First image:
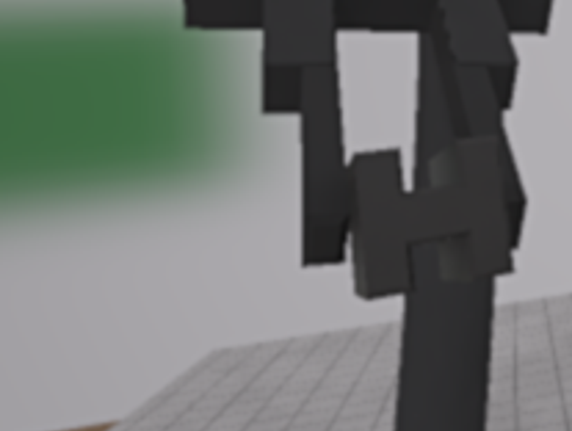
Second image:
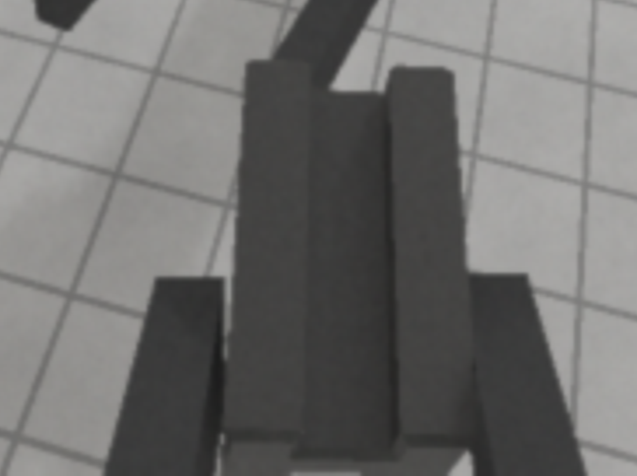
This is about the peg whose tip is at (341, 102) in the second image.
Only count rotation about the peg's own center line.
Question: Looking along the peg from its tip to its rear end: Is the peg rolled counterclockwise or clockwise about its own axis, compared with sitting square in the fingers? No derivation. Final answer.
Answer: Counterclockwise
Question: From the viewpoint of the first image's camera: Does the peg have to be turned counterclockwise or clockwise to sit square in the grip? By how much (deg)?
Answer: 5° clockwise
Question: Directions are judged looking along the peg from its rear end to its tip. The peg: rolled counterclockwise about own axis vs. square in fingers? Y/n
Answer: No
